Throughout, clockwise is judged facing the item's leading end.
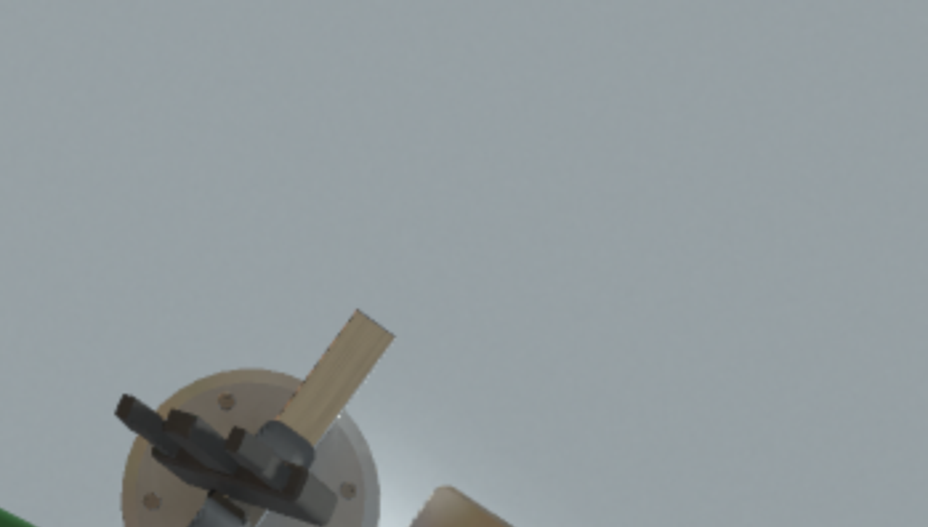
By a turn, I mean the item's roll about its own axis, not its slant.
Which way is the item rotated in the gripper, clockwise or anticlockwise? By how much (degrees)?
anticlockwise, 16°
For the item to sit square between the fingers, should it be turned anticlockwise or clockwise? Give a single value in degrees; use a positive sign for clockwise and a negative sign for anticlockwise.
+16
